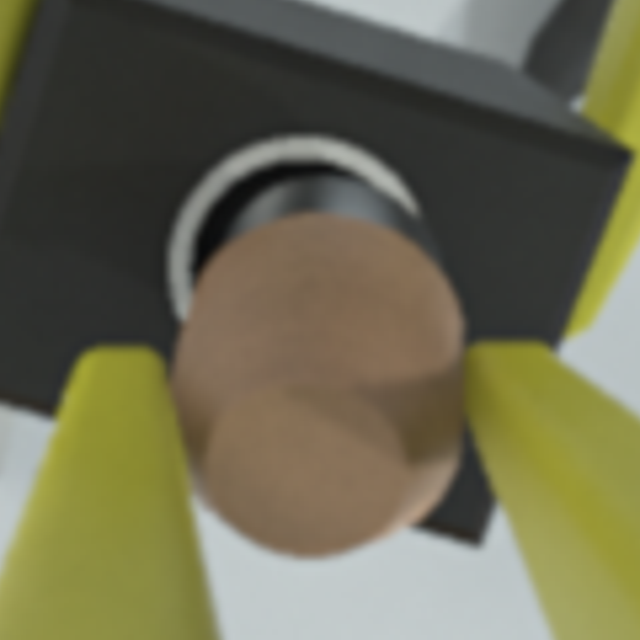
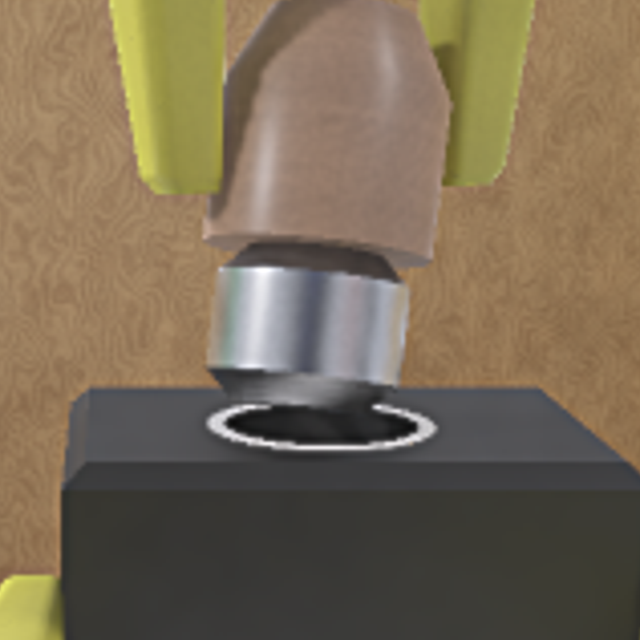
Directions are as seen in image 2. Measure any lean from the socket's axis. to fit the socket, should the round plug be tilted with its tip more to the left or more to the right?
right
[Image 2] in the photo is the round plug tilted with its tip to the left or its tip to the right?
left
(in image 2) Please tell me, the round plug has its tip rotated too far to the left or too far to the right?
Too far to the left.
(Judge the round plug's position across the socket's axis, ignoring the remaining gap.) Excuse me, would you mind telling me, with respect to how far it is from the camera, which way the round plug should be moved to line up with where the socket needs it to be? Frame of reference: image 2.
Farther from the camera
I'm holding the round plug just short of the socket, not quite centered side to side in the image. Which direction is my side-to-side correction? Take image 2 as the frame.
Rightward.
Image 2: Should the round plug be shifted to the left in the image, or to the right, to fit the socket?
It should be shifted to the right.
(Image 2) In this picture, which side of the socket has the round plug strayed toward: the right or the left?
It has strayed toward the left.
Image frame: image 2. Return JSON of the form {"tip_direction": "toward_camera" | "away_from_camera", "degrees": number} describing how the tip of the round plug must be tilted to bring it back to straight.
{"tip_direction": "away_from_camera", "degrees": 13.6}
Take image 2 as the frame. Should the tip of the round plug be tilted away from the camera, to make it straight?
Yes
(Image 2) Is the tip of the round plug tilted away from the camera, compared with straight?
No
